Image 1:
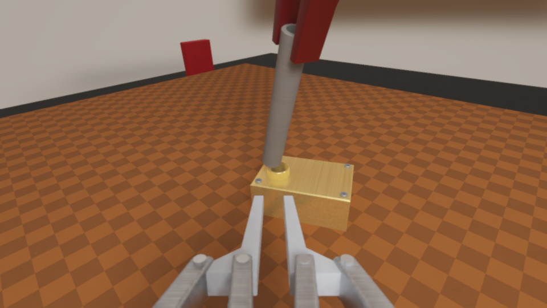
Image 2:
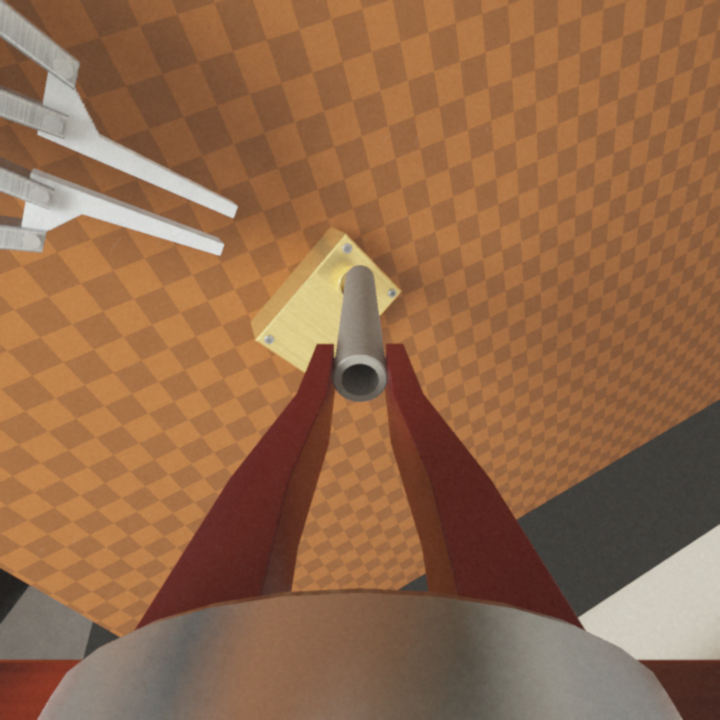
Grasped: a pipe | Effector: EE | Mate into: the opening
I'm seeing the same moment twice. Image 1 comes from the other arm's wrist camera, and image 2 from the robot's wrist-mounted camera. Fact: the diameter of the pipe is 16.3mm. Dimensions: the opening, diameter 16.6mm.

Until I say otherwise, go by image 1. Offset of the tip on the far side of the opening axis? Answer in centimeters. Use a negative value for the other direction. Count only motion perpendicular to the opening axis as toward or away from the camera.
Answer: -0.18
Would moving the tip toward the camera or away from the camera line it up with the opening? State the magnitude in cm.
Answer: 0.18 cm away
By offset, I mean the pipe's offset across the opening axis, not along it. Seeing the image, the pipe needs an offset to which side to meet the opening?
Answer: The right
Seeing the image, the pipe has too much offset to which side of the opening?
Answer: The left
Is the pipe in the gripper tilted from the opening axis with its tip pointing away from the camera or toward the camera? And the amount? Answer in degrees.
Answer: 18 degrees away
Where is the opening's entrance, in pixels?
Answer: (278,166)
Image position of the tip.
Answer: (271,160)
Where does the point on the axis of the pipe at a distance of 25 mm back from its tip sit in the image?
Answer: (275,139)
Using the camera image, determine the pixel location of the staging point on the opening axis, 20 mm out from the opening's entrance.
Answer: (277,146)
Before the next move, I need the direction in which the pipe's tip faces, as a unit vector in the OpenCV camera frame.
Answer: [-0.13, 0.66, 0.74]
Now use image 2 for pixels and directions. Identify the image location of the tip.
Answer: (360,279)
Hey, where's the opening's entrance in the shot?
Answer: (354,285)
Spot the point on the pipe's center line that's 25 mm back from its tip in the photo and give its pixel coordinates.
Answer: (360,293)
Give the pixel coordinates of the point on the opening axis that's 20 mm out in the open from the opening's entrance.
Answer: (366,295)
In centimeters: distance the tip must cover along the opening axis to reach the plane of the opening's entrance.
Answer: 0.78 cm
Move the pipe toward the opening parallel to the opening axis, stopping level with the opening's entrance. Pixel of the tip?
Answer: (355,276)
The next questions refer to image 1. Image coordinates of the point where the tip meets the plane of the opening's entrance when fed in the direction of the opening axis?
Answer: (272,168)
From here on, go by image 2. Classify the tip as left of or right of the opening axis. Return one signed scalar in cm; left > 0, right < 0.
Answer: -0.08
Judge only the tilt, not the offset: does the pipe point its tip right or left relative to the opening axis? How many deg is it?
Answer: 20 degrees right
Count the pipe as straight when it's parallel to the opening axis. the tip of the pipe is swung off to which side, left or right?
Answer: right
